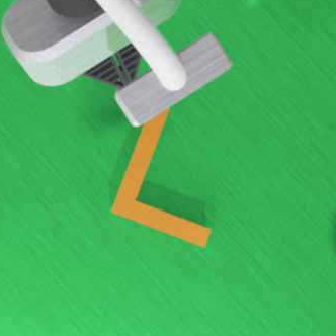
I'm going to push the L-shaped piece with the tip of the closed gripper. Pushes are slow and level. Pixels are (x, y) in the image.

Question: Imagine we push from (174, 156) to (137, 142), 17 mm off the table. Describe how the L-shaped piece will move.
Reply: It slides, and turns counterclockwise by about 20° (seen from above).

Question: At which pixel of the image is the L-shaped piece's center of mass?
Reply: (153, 176)

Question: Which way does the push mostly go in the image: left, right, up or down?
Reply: left
